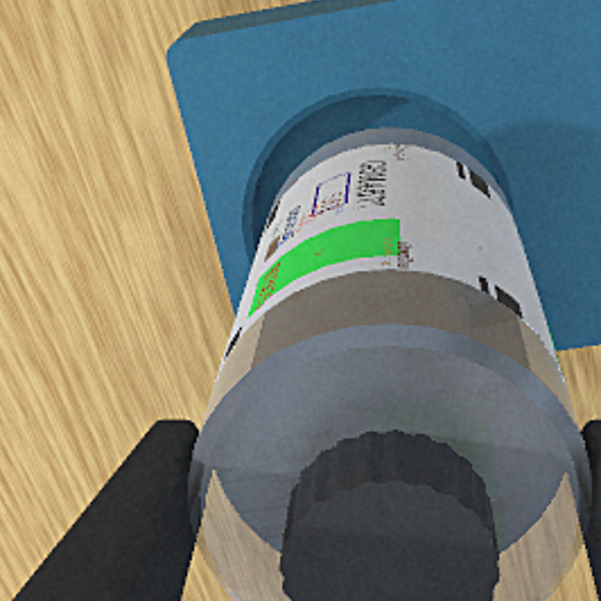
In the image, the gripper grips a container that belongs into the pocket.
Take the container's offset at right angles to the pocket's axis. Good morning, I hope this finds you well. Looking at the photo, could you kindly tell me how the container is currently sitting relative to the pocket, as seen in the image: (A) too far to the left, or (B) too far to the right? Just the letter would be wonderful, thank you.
B
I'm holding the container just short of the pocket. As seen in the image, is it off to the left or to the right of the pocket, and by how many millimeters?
To the right, 3.0 mm
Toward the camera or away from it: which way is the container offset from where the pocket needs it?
Toward
